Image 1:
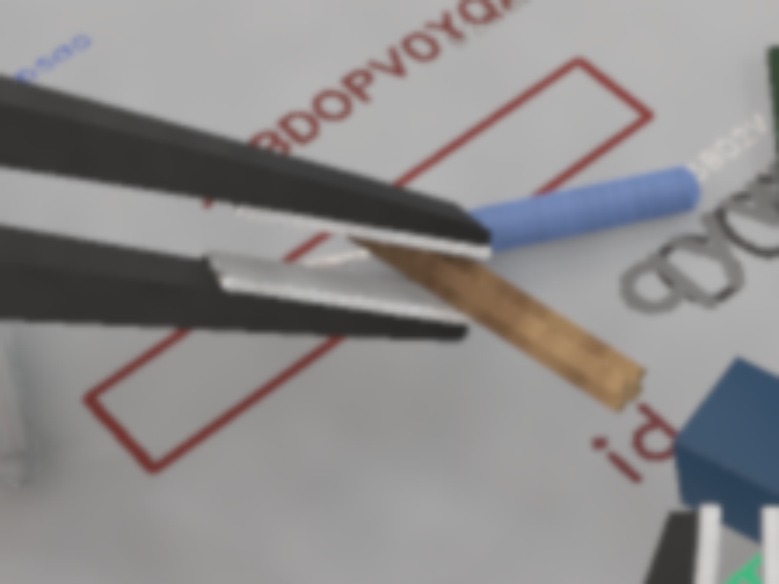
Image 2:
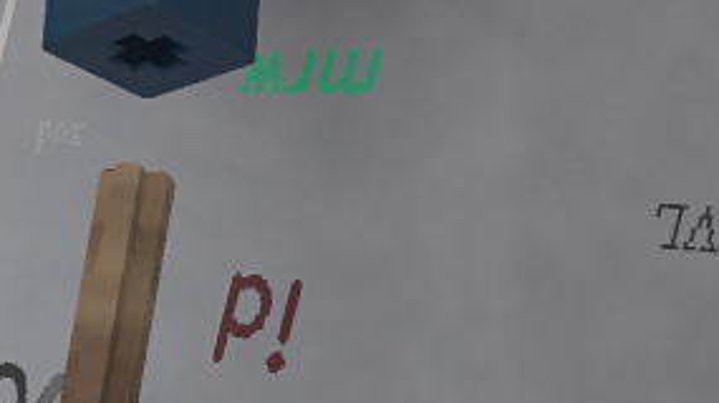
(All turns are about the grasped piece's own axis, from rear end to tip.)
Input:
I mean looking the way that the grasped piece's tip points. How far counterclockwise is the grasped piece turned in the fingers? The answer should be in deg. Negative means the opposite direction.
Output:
+19

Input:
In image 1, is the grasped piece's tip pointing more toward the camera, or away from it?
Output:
Toward
